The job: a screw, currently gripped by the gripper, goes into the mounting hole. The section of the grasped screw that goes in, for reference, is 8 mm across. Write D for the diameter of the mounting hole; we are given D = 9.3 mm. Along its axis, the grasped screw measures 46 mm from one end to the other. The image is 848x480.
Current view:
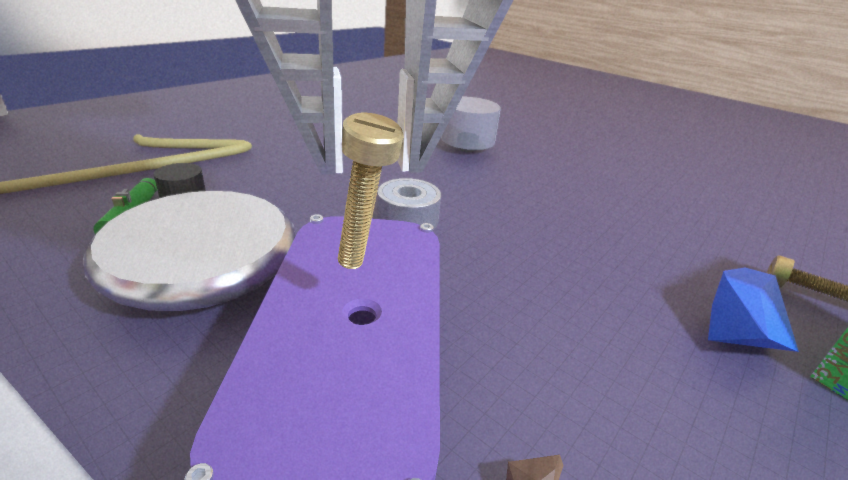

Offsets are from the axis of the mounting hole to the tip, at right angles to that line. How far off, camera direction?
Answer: 2 mm too far from the camera.
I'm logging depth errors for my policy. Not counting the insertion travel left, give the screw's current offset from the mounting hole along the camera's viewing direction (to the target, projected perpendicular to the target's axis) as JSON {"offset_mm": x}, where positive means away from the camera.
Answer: {"offset_mm": 2}
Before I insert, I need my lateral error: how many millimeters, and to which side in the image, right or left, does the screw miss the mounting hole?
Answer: 4 mm, left
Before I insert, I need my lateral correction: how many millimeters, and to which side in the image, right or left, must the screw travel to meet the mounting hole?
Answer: 4 mm, right
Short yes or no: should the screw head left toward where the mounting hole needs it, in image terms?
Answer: No
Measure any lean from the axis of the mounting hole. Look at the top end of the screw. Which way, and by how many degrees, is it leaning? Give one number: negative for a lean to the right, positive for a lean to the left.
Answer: -8°
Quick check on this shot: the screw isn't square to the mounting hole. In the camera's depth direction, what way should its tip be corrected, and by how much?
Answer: Toward the camera, 8°
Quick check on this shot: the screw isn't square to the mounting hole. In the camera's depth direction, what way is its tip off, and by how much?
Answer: Away from the camera, 8°
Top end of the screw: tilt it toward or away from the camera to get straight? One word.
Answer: away
